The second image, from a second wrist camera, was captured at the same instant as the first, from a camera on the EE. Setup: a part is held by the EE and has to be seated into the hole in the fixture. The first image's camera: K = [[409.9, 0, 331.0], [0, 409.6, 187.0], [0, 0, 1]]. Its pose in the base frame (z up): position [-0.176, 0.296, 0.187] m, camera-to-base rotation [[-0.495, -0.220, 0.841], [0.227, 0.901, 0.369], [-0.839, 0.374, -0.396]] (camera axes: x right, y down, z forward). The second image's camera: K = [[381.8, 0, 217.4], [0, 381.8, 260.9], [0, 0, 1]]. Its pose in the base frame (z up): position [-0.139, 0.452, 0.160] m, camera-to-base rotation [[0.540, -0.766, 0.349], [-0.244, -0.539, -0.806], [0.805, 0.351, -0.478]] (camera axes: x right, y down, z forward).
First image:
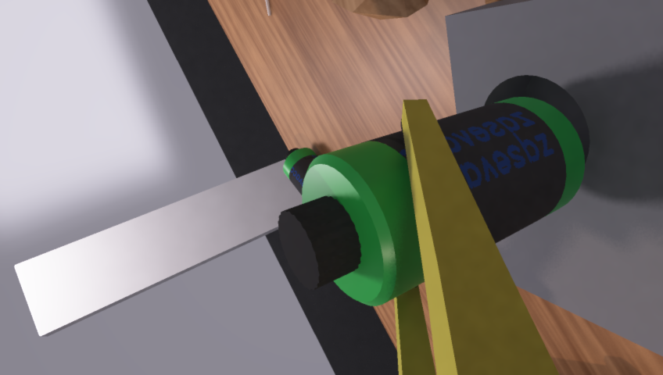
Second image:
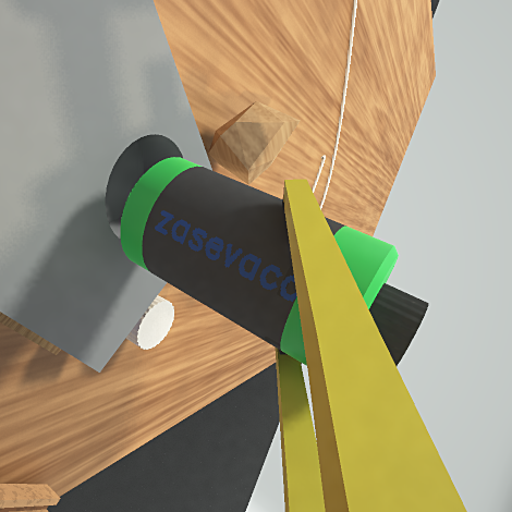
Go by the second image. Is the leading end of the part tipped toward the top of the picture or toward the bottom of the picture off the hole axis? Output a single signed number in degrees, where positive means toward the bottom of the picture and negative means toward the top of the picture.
-4.4

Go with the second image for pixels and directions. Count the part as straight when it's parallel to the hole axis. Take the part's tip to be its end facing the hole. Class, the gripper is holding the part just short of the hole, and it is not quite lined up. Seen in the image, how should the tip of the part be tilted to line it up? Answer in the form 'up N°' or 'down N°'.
down 4.4°

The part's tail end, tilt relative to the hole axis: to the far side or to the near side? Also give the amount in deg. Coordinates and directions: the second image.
3.9° to the far side

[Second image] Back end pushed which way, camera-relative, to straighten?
Toward the camera.

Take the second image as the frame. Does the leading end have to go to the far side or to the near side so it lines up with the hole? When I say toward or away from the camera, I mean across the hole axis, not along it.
Far side
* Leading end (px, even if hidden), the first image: [526, 155]
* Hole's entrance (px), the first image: [529, 134]
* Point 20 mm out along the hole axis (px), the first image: [492, 152]
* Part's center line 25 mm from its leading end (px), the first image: [477, 175]
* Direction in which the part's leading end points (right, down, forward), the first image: [0.84, -0.29, 0.46]
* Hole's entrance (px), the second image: [150, 192]
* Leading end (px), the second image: [159, 211]
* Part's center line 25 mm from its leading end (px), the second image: [213, 238]
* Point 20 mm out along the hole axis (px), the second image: [188, 206]
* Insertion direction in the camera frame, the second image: [-0.81, -0.35, 0.48]
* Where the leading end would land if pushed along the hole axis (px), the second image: [135, 201]
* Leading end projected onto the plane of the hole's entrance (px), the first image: [548, 143]
